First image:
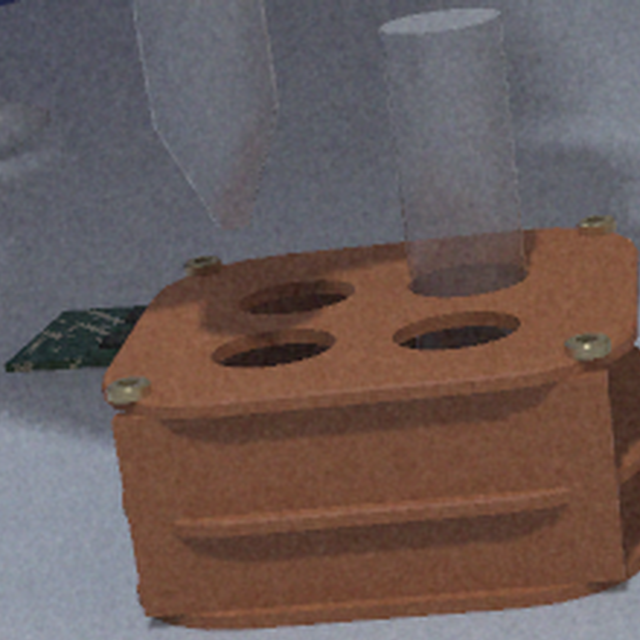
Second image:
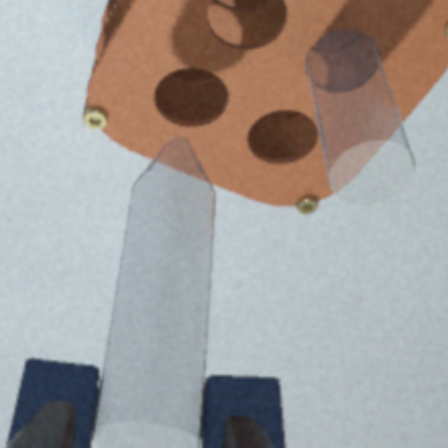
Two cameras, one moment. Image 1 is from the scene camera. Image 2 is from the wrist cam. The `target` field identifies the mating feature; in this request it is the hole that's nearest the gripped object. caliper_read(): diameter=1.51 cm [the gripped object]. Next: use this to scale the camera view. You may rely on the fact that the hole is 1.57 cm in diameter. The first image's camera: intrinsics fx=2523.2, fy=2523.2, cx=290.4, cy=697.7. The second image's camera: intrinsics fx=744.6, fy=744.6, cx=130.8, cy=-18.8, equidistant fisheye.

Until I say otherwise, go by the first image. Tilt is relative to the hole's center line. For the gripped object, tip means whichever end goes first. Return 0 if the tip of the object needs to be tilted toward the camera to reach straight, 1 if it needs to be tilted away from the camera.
0

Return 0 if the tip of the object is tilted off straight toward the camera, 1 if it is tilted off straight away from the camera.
1

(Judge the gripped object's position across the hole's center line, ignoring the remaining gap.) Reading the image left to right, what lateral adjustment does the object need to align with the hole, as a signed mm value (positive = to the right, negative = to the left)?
+2.5 mm
